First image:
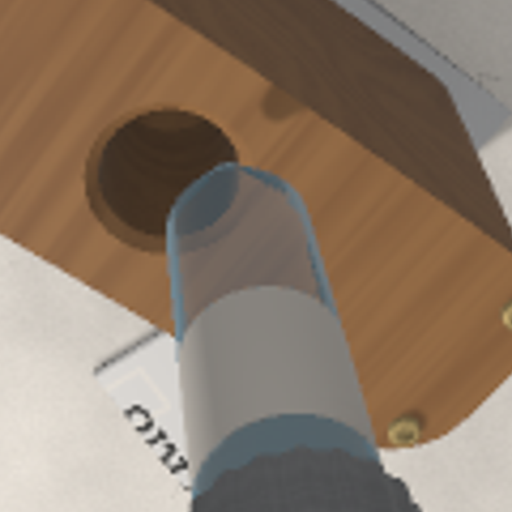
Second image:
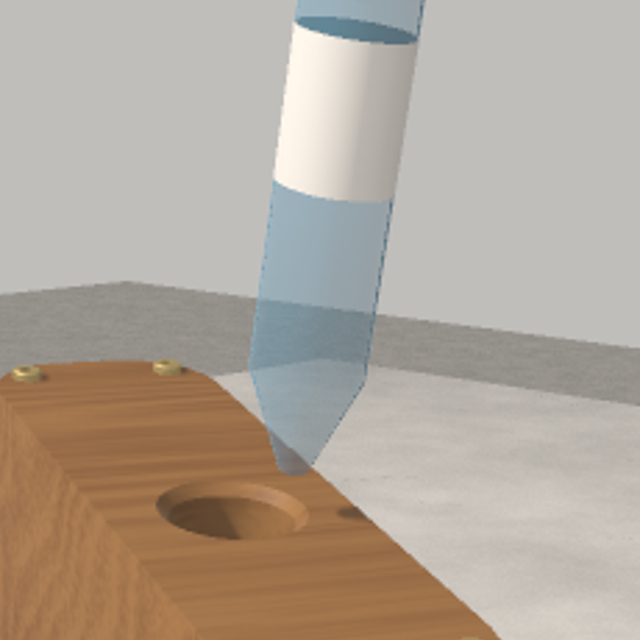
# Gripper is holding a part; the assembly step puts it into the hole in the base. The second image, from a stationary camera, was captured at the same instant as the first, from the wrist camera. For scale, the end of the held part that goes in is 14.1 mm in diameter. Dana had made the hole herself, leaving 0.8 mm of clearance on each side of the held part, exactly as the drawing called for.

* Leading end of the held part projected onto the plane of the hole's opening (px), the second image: x=288, y=515
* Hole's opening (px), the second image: x=232, y=509

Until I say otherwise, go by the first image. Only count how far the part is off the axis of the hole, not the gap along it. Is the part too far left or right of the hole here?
right

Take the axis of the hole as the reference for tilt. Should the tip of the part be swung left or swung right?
It should be swung right.

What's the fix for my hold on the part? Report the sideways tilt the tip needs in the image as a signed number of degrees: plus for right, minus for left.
3°
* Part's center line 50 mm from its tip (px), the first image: x=283, y=463
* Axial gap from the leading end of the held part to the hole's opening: 6.0 mm
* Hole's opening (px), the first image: x=169, y=180
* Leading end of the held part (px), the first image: x=227, y=178
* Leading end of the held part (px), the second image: x=293, y=470

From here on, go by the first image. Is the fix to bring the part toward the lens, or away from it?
Away from the lens, 2.9 mm.
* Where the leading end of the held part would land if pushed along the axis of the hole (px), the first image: x=225, y=154
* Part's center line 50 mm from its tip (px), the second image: x=352, y=62
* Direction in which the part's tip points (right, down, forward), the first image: [-0.11, -0.60, 0.79]
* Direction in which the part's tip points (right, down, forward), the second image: [-0.15, 0.93, 0.34]
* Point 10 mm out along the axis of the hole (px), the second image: x=239, y=432
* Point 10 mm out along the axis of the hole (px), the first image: x=168, y=221
